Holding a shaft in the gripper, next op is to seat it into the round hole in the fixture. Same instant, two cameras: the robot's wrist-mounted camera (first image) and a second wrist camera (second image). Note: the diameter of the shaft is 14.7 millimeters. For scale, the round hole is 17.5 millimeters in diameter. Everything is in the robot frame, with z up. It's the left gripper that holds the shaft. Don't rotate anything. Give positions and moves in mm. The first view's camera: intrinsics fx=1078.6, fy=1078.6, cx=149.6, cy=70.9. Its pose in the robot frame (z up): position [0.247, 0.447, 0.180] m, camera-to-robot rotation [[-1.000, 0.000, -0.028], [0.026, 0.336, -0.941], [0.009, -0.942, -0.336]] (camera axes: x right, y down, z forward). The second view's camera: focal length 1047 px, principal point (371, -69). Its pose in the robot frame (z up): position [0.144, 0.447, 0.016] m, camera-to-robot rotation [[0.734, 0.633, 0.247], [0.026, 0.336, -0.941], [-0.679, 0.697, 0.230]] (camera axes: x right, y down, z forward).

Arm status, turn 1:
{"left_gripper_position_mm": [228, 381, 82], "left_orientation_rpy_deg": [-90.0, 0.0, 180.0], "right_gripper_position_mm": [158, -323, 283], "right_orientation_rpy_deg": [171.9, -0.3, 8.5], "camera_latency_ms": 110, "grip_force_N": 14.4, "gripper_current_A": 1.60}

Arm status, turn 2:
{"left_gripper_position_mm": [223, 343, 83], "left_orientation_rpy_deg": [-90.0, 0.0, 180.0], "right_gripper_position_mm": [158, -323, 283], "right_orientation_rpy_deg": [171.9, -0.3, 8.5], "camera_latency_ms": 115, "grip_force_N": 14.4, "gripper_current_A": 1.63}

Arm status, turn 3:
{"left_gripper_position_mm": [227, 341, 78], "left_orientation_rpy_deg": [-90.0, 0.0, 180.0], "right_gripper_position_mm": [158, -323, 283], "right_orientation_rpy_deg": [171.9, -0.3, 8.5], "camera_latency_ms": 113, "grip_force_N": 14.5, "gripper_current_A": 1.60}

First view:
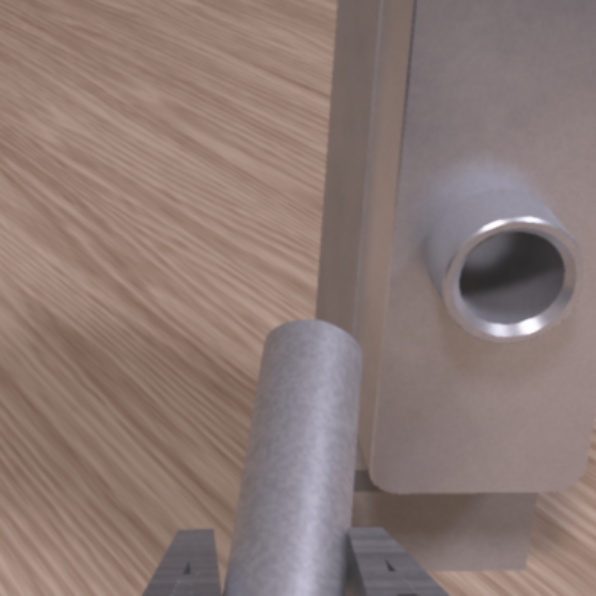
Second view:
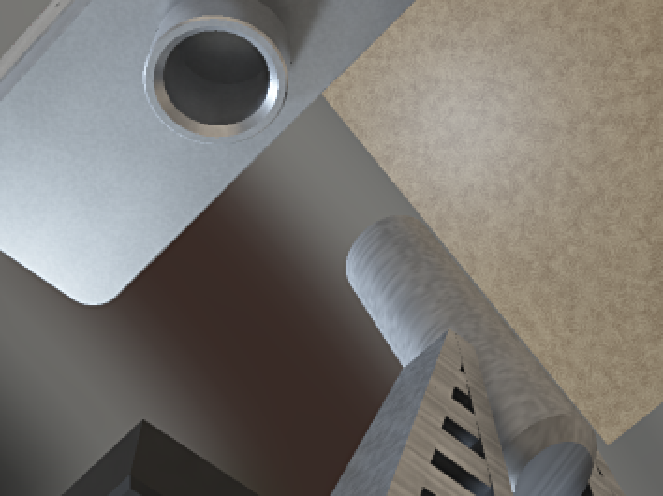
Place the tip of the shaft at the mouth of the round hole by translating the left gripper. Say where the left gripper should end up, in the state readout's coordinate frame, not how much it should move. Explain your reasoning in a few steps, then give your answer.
Now at [227, 341, 78]
Move by [-35, -14, 2]
x: 227 - 35 = 192
y: 341 - 14 = 327
z: 78 + 2 = 80
Final answer: [192, 327, 80]
